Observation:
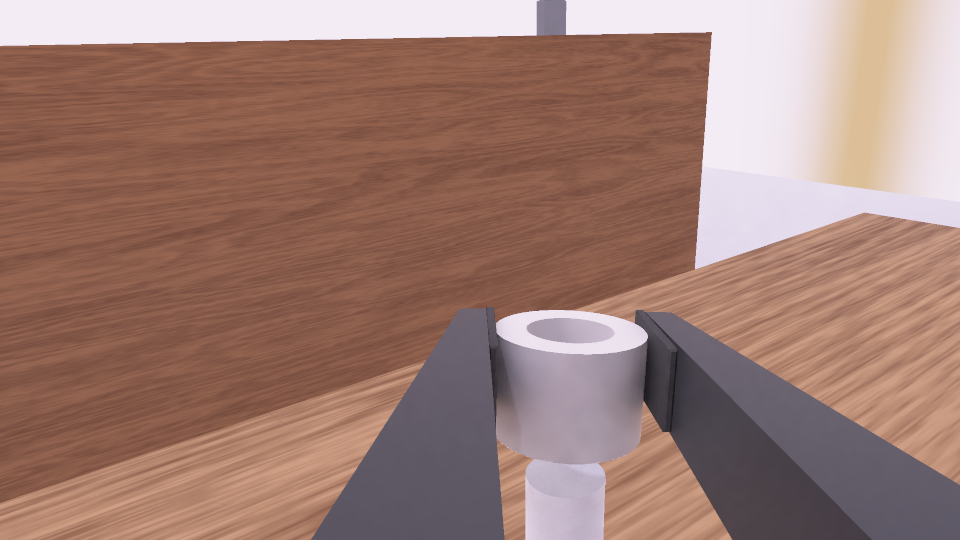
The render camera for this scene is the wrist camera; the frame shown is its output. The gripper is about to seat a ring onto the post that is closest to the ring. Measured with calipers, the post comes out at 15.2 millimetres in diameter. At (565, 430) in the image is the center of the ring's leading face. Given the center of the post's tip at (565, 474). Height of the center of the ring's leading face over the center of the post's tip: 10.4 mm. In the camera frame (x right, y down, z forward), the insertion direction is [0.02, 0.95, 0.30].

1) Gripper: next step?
Tilt the ring's top 6° nearer to the camera, pivoting on its lower end. Shift the ring 2 mm further from the camera. Then guide it straight on.

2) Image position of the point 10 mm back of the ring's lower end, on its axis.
(567, 379)

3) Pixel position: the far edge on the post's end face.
(565, 452)

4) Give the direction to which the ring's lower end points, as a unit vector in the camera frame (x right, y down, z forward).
[-0.02, 0.98, 0.21]

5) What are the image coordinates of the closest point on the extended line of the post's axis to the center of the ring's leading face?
(565, 425)

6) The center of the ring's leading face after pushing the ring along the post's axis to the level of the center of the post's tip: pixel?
(564, 479)
